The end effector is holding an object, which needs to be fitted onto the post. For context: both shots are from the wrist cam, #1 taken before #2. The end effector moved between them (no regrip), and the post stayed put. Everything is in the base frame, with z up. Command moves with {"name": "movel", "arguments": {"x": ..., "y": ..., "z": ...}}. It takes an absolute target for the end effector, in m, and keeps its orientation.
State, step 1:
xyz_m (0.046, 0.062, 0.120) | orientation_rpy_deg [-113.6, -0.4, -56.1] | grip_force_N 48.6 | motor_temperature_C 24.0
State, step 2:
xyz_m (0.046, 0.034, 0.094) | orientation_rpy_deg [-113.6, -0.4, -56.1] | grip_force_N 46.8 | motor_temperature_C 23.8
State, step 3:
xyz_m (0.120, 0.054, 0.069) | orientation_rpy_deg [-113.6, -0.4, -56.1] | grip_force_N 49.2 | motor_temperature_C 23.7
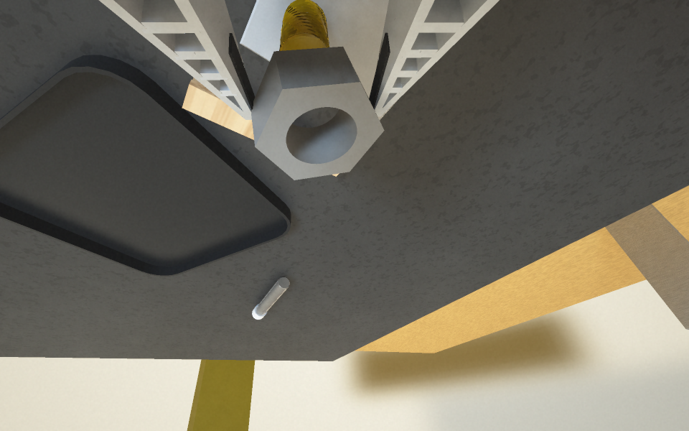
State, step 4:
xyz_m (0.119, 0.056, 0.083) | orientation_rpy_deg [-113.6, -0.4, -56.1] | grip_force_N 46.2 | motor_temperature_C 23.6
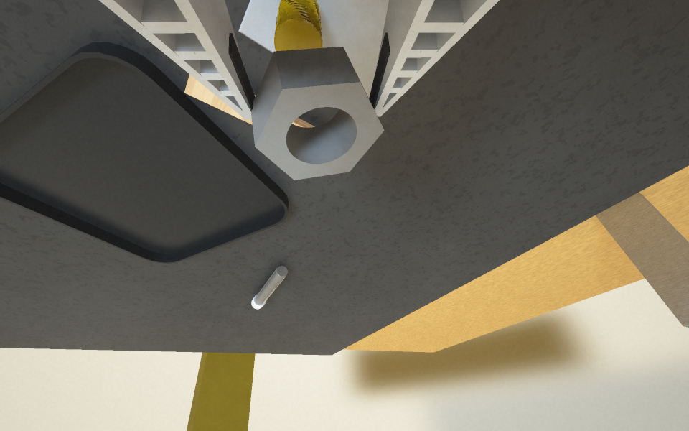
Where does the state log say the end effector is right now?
(0.119, 0.056, 0.083)

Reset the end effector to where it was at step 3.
{"name": "movel", "arguments": {"x": 0.120, "y": 0.054, "z": 0.069}}

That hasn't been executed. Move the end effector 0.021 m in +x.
{"name": "movel", "arguments": {"x": 0.140, "y": 0.056, "z": 0.083}}
